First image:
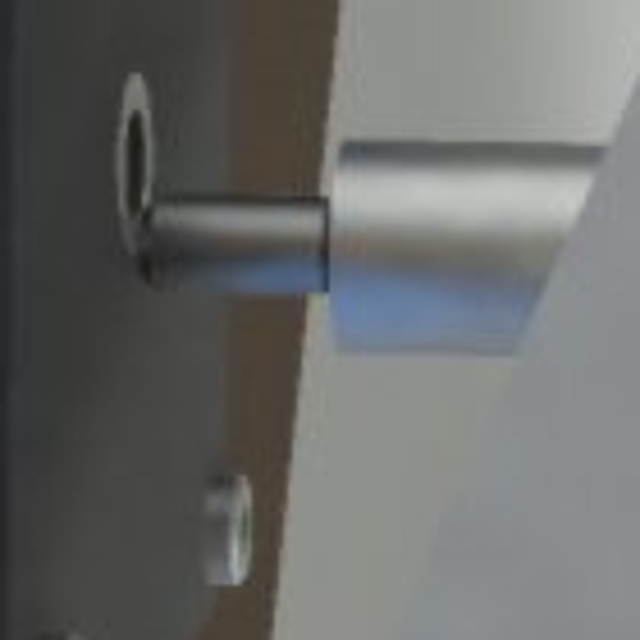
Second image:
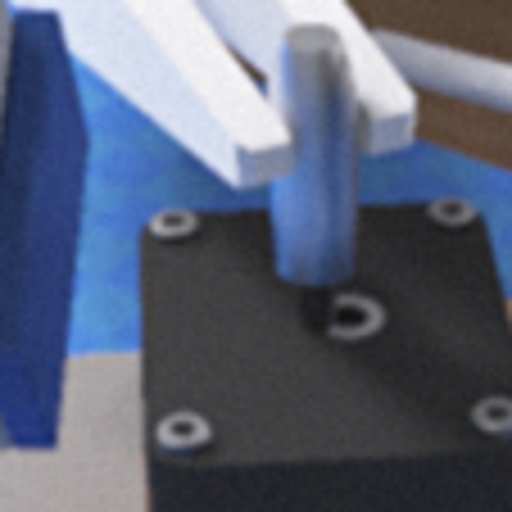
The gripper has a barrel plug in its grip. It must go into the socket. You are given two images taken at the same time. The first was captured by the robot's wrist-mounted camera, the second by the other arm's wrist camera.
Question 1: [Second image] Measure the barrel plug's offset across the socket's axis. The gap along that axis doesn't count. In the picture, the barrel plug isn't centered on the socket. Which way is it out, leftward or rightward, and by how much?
Leftward, 4.3 mm

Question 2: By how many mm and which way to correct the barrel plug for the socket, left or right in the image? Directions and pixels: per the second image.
4.3 mm right

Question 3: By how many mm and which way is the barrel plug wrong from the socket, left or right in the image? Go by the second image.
4.3 mm left

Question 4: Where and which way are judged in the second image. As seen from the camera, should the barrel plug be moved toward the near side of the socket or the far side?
far

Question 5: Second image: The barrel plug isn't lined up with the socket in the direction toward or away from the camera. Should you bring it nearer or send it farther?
Farther

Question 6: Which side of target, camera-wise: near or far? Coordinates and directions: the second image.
Near.
